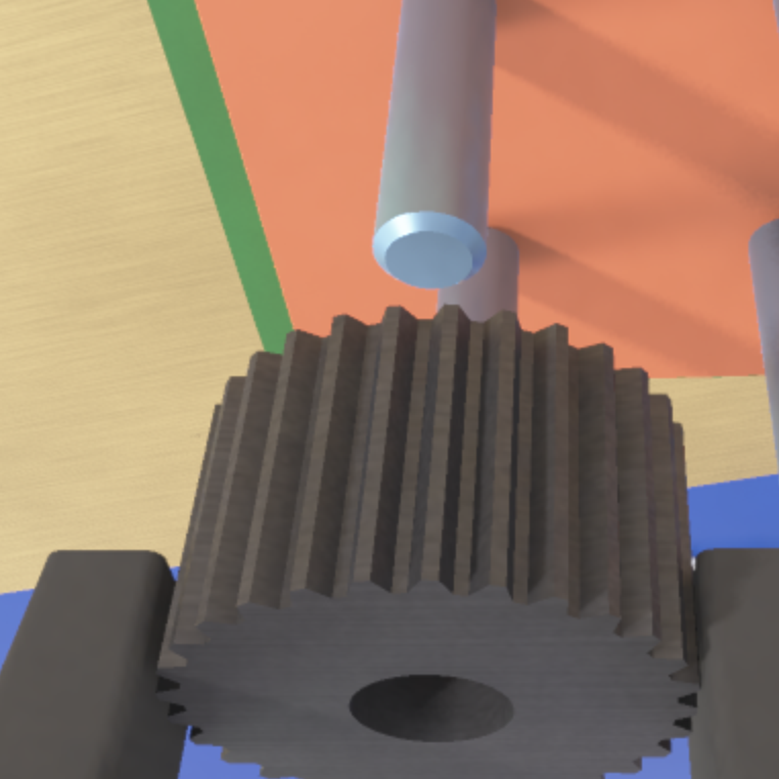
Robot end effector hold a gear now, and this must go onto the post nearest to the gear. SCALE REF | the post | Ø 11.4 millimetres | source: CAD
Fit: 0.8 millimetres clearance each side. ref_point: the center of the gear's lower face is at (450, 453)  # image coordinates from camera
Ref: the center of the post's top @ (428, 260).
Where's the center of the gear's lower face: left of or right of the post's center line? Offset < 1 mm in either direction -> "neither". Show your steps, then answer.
Leading end at (450, 453), post at (428, 260)
Gap along the axis ≈ 20.9 mm
Pushed straight on, it lands at (460, 279)
Its miss has a component of 33.0 px right
Scale that way ≈ 9.97 px/mm
Offset = 33.0 / 9.97 = 3.3 mm
So: right
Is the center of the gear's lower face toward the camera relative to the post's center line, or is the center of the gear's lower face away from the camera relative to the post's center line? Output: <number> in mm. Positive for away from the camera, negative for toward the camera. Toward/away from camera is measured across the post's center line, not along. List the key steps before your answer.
Leading end at (450, 453), post at (428, 260)
Gap along the axis ≈ 20.9 mm
Pushed straight on, it lands at (460, 279)
Its miss has a component of 16.1 px away from the camera
Scale that way ≈ 6.5 px/mm
Offset = 16.1 / 6.5 = 2.5 mm
So: +2.5
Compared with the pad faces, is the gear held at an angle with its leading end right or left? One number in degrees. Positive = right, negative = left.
+1
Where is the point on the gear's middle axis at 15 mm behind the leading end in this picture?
(439, 605)
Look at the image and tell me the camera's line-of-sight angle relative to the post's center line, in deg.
49°
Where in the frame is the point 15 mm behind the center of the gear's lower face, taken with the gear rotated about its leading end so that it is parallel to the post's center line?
(441, 605)
